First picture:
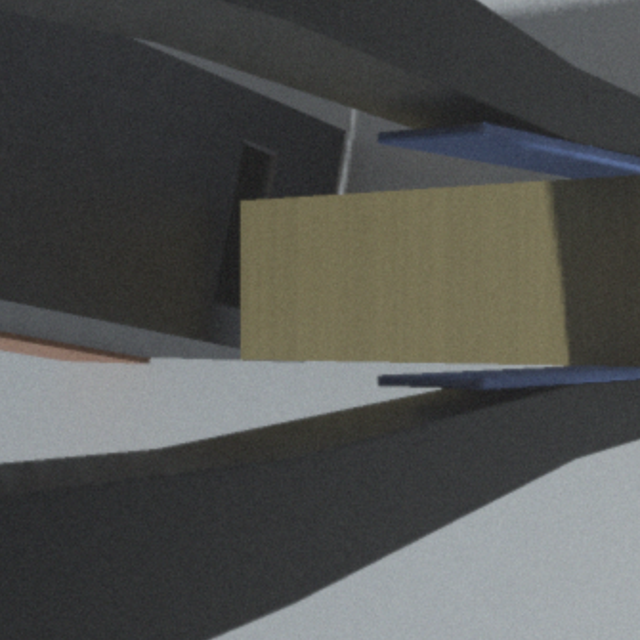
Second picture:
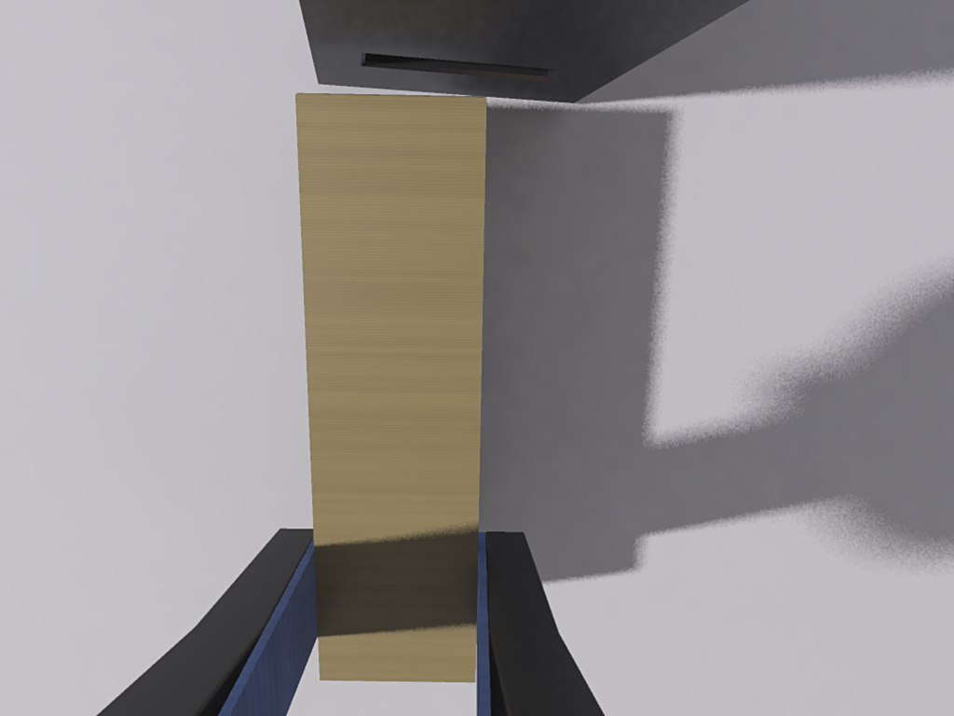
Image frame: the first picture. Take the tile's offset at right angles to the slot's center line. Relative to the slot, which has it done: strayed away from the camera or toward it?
toward
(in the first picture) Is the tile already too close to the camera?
Yes
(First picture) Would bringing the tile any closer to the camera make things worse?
Yes
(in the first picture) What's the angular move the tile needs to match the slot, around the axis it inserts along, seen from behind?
11 degrees clockwise
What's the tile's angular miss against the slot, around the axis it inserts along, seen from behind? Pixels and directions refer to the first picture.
11 degrees counterclockwise
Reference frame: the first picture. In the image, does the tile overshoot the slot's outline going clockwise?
No.
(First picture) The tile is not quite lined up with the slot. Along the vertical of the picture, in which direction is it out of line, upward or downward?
Downward
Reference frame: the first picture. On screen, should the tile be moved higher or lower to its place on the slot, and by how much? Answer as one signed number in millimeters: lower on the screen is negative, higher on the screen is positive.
+7.5 mm
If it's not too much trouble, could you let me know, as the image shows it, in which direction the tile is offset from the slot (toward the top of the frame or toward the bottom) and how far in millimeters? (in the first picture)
Toward the bottom of the frame, 7.5 mm
